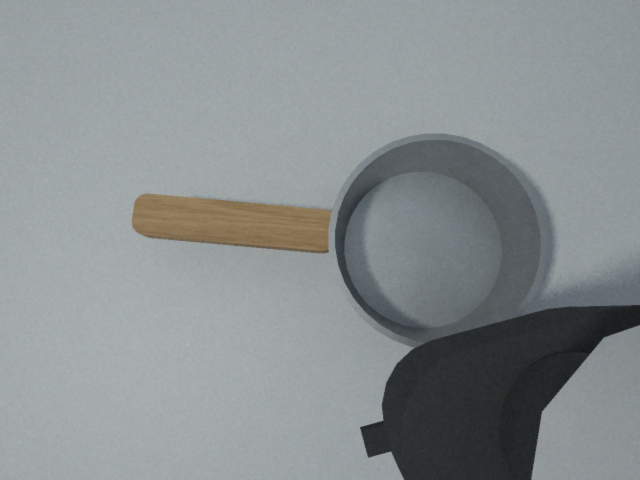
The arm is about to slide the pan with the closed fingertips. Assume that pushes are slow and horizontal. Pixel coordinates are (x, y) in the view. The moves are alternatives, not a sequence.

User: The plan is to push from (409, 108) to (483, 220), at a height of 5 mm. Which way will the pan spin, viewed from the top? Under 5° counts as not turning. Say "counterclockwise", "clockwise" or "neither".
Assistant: clockwise

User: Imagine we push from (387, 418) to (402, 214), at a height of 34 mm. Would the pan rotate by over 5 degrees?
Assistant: Yes

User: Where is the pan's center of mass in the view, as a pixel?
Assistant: (411, 244)
